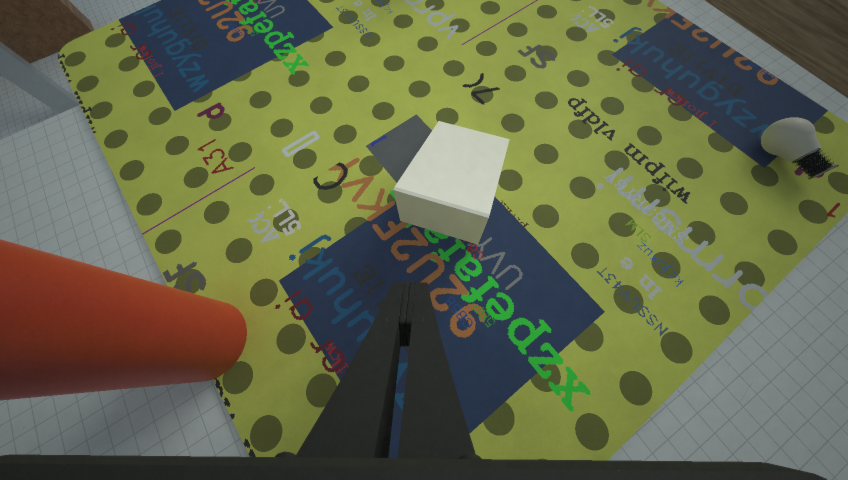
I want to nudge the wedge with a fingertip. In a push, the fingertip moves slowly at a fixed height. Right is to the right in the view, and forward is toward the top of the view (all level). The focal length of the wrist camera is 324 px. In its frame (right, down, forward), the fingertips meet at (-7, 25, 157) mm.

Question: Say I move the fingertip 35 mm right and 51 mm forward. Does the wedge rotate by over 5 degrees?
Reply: Yes

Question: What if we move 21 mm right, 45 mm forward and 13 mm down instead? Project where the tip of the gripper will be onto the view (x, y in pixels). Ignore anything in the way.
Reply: (450, 217)
